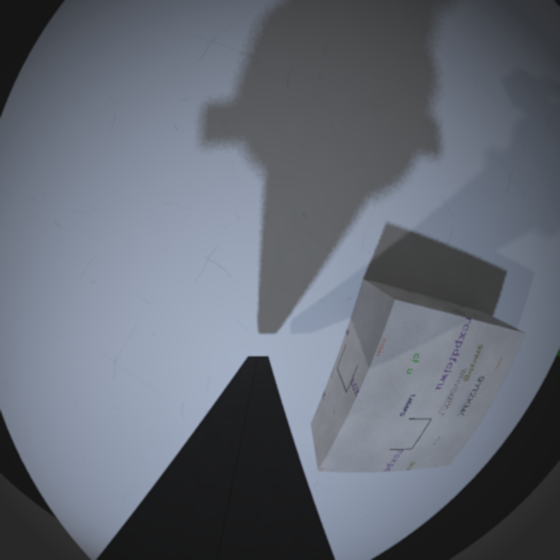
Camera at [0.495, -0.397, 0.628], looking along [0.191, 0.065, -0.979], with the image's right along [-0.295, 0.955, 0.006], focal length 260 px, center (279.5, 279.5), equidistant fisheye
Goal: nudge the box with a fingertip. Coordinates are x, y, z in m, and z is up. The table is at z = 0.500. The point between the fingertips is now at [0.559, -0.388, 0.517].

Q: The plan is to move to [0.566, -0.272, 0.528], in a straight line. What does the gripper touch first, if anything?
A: The box

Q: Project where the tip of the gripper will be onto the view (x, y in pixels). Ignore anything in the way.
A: [443, 415]
